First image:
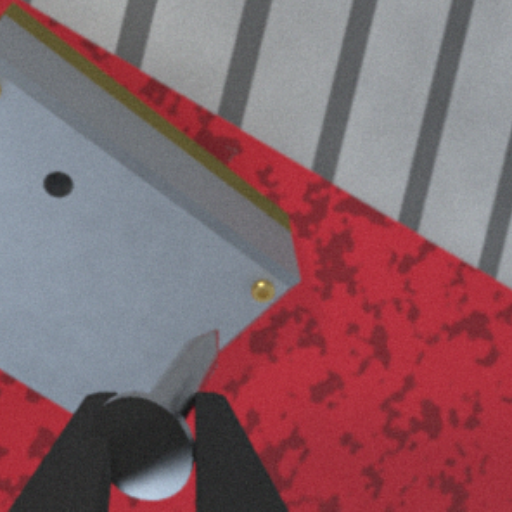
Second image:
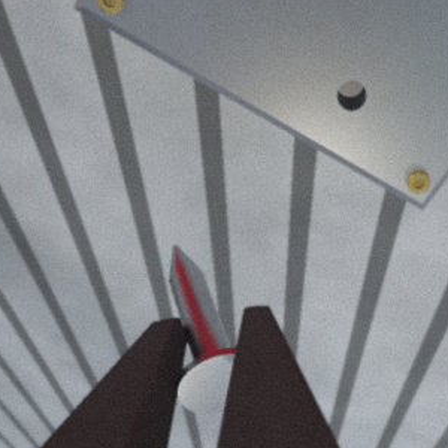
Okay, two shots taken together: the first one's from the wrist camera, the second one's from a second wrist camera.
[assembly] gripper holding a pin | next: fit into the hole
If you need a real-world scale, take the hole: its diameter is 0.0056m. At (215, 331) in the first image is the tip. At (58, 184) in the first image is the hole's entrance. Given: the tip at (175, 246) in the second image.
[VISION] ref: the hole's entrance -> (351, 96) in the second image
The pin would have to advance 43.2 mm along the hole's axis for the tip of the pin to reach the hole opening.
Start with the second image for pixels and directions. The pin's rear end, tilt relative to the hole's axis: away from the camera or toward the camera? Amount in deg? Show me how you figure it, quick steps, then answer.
If it were straight, the pin would be seen about 31° from end-on
It's seen about 40° from end-on
Its rear end leans 40 - 31 = 9° away from the camera, so its tip points toward the camera
So: away, 9°
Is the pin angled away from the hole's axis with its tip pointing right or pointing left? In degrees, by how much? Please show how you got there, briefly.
Tip at (175, 246)
20 mm back along its center line: (209, 346)
If it were straight, that would be at (145, 329)
The difference has a component of 63.3 px right
At about 8.38 px/mm, that's 63.3 / 8.38 = 7.6 mm
Its rear end leans asin(7.6 / 20) = 22° that way, so its tip points left
So: left, 22°
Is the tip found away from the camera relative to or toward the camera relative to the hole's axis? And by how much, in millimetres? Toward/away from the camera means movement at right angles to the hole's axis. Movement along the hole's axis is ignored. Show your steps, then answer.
The second image: tip at (175, 246), hole at (351, 96)
The first image: tip at (215, 331), hole at (58, 184)
Let g be the gap along the axis, d the offset away from the second image's camera, and s the offset to the right in the second image
s ≈ -24.7 mm
In the second image it looks 16.2 mm out along the axis: 0.29 g + 0.91 d + 0.31 s = 16.2
In the first image it looks 12.3 mm out along the axis: 0.52 g - 0.85 d - 0.02 s = 12.3
Solving: g = 43.1 mm, d = 12.5 mm
So: away, 12.5 mm
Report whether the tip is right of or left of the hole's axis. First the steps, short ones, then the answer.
Tip at (175, 246), hole at (351, 96)
Gap along the axis ≈ 43.2 mm
Pushed straight in, it lands at (214, 138)
Its miss has a component of 129.9 px left
Scale that way ≈ 5.26 px/mm
Offset = 129.9 / 5.26 = 24.7 mm
So: left
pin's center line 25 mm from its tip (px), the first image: (145, 440)
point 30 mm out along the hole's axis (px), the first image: (25, 287)
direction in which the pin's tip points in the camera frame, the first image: [0.31, -0.14, 0.94]
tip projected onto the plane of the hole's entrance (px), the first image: (208, 169)
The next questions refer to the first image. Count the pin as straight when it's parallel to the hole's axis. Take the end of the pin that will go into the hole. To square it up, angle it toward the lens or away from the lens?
Toward the lens
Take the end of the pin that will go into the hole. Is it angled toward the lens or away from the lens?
Away from the lens
